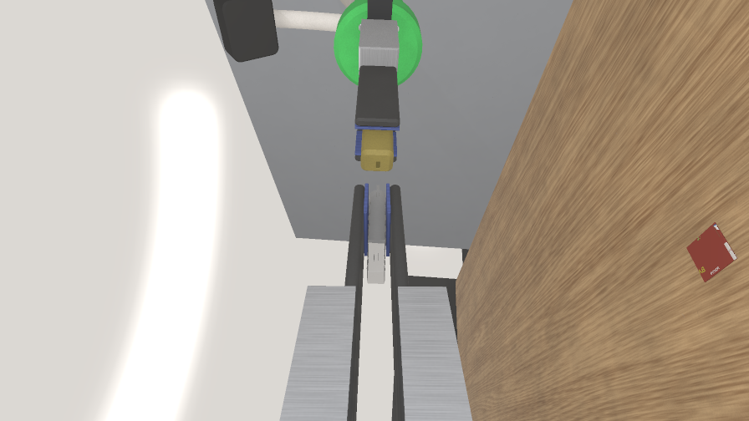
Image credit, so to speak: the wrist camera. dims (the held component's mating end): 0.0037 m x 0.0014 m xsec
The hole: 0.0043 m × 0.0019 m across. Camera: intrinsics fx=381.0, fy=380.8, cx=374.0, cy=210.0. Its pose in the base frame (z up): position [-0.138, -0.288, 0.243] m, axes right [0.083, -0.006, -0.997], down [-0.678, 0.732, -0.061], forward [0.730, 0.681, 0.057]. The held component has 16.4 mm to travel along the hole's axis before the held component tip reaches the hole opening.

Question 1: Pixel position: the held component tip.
(378, 187)
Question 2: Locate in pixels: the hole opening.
(377, 164)
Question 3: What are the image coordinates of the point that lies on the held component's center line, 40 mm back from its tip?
(376, 259)
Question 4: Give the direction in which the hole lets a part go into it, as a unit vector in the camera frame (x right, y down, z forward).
[0.01, -0.75, 0.67]
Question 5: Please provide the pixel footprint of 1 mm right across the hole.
2.0
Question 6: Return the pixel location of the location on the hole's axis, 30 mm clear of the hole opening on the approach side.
(377, 208)
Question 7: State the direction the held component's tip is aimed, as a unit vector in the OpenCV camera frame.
[0.02, -0.78, 0.62]
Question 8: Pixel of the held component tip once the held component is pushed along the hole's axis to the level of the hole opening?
(378, 164)
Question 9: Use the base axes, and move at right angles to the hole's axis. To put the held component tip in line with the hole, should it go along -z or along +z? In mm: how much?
+z, 0.1 mm
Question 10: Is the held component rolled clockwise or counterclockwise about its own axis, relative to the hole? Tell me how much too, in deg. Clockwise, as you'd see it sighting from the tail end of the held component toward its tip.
Hard to tell from this view: probably between 31 deg clockwise and 12 deg counterclockwise. A closer look or another angle would help.
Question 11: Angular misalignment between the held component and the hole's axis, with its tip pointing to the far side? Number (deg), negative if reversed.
-3
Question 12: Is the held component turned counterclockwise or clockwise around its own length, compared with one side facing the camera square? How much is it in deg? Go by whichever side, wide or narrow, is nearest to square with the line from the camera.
Can't tell exactly from this view: somewhere between 22 deg clockwise and 21 deg counterclockwise. I'd look again from closer, or from another side.
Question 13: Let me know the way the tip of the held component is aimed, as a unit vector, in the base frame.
[0.99, -0.15, 0.06]
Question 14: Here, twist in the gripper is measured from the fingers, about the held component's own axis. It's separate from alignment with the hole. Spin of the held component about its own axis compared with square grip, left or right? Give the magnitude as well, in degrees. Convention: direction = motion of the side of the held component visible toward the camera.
Unclear from this view: somewhere between 12 deg left and 30 deg right. I'd look again from closer, or from another side.
